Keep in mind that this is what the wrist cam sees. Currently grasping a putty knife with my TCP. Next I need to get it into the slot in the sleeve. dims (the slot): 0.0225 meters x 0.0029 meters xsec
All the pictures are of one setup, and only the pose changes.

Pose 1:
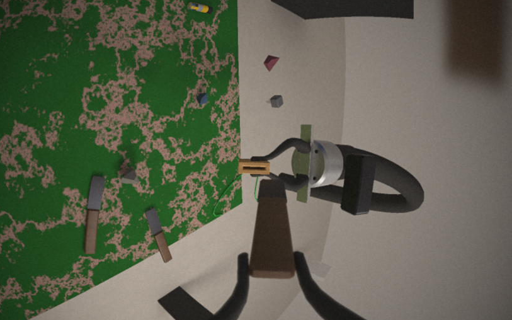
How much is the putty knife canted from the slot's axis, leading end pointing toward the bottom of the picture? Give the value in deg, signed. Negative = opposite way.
-8
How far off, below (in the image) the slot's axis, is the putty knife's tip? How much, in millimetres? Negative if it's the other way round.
+8.5
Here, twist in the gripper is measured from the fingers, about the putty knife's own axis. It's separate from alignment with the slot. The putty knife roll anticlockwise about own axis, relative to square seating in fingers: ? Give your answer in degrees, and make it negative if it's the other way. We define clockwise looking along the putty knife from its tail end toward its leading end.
0
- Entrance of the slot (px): [254, 168]
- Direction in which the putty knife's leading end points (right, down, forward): [0.09, -0.27, 0.96]

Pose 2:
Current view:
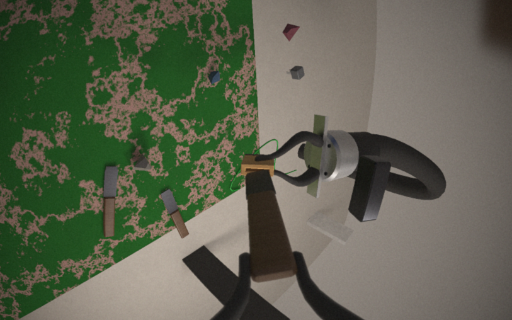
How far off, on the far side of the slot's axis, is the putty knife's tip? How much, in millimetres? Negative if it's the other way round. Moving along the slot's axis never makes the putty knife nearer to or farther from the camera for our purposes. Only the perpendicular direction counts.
-2.0
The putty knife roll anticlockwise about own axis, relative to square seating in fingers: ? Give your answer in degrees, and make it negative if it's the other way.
+12
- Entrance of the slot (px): [257, 170]
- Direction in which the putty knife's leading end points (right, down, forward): [-0.03, -0.34, 0.94]

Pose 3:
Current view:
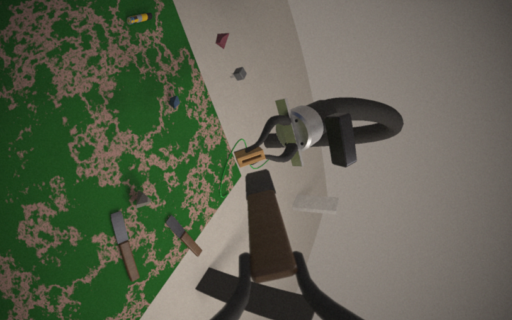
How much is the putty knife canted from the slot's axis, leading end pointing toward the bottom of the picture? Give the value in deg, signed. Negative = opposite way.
-3
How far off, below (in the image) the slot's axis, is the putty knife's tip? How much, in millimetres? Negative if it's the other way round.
-0.6
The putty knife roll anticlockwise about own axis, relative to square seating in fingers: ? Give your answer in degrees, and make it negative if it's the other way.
+15
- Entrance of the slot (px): [251, 158]
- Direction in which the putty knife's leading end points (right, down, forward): [-0.03, -0.34, 0.94]

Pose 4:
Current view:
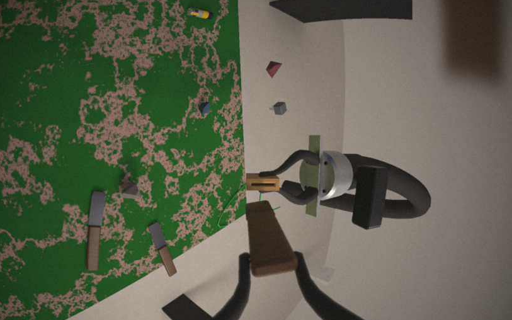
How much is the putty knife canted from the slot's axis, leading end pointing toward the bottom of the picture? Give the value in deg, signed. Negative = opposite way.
+2
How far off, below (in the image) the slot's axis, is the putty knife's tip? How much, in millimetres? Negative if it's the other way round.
+16.4
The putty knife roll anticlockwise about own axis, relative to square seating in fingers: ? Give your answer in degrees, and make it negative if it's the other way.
+10
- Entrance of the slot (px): [263, 184]
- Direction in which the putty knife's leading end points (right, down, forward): [-0.03, -0.08, 1.00]

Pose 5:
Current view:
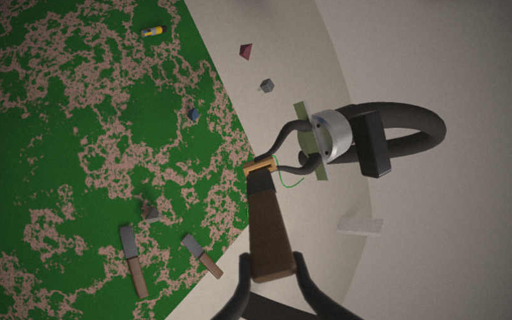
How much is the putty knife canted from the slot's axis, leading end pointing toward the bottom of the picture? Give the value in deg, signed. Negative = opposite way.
-9
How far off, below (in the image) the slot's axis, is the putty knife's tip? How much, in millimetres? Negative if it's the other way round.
+0.2
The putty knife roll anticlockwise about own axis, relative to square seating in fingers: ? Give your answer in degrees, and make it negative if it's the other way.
+19
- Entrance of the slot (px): [259, 169]
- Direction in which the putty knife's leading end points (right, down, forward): [-0.02, -0.34, 0.94]

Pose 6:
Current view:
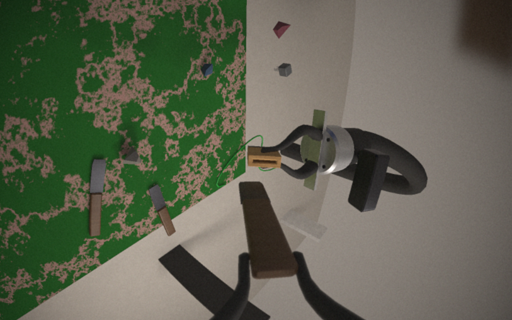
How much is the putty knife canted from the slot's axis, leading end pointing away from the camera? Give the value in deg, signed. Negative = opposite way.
+4
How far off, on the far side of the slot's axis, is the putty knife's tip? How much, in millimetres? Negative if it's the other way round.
+13.4
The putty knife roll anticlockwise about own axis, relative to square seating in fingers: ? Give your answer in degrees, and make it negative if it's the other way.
0
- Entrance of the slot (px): [264, 161]
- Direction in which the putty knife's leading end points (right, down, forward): [-0.08, -0.25, 0.96]

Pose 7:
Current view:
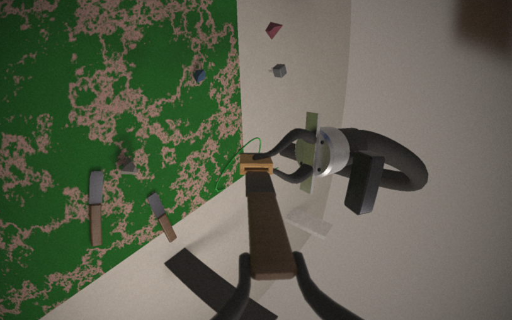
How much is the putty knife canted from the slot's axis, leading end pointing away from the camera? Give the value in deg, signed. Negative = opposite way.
0
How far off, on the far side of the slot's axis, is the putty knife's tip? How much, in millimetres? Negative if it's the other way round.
0.0
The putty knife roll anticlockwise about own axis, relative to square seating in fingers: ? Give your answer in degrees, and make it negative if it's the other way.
0
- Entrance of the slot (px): [256, 169]
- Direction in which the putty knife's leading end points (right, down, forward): [-0.03, -0.34, 0.94]

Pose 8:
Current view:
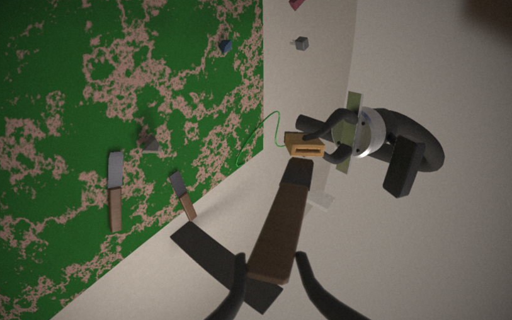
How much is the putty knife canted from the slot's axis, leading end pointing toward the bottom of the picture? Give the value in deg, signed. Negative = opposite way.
0
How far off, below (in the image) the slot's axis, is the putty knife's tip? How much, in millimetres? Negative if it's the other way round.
+5.5
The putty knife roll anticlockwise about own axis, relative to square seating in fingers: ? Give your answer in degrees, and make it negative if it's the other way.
+1
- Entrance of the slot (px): [308, 150]
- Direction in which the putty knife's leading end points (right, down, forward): [0.32, -0.44, 0.84]
